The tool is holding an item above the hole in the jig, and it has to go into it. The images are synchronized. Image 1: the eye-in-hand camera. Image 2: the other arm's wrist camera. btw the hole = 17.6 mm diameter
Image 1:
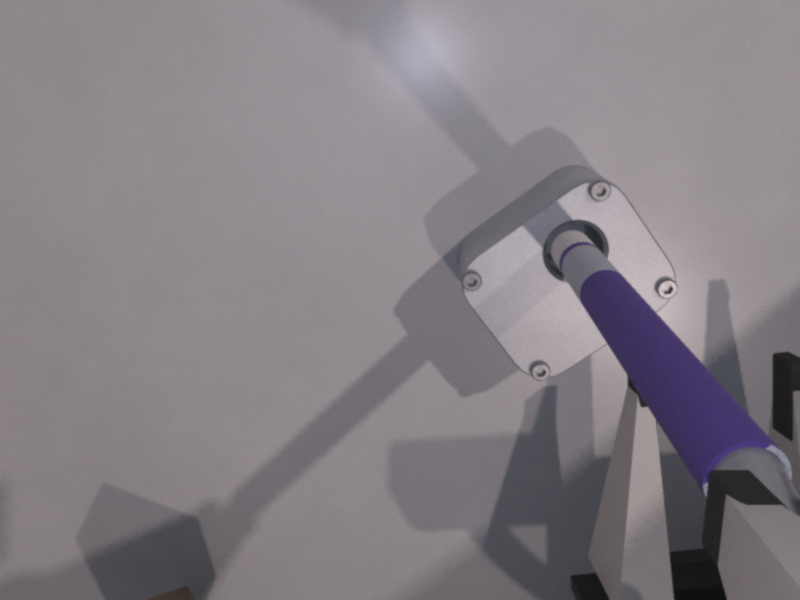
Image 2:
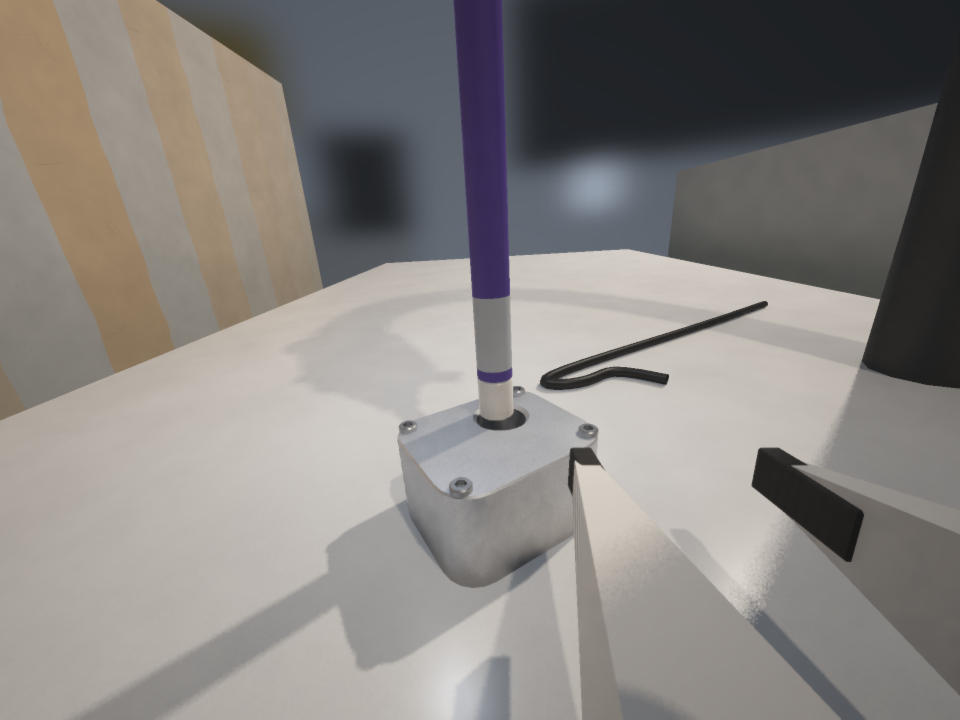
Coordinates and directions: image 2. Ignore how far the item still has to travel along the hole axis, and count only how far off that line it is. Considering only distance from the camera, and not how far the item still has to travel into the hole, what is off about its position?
It is too far from the camera

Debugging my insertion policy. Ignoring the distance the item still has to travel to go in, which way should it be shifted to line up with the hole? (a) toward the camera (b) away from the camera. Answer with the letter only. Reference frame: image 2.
a

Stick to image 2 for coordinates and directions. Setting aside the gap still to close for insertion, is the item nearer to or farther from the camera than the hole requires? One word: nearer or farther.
farther

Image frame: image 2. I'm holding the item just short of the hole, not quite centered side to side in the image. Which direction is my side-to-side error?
Leftward.

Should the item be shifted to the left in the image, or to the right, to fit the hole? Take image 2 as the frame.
It should be shifted to the right.
